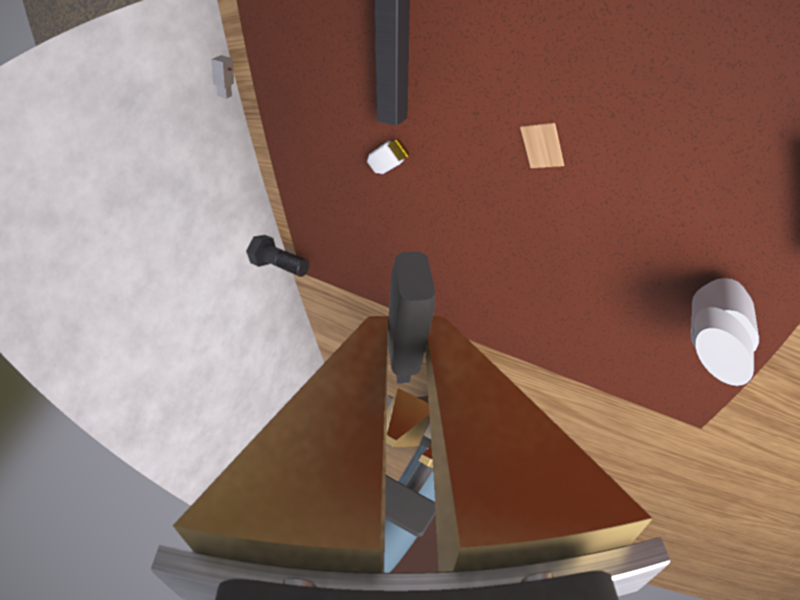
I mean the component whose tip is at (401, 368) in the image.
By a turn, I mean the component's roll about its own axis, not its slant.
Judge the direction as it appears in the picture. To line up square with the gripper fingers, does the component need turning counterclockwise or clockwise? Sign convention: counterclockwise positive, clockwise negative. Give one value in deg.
-7
